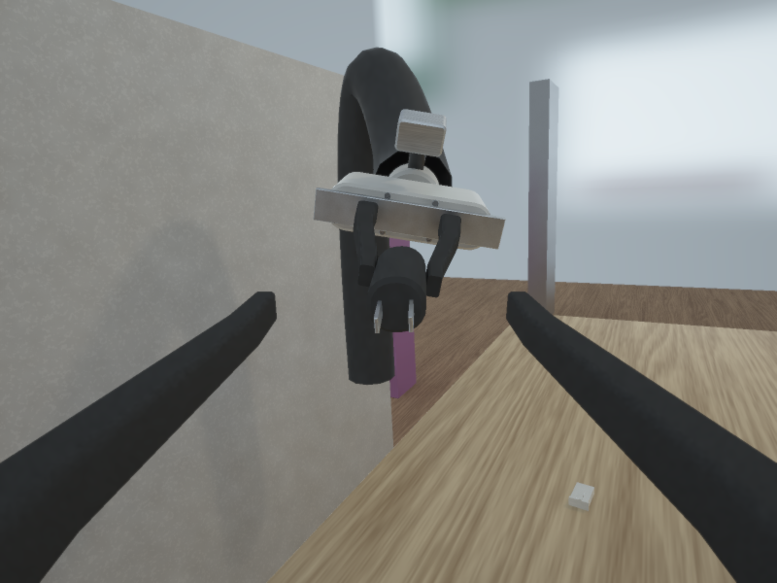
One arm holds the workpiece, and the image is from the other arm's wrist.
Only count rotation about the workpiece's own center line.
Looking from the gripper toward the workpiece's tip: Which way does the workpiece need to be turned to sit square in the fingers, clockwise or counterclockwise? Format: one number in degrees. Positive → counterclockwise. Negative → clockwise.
12
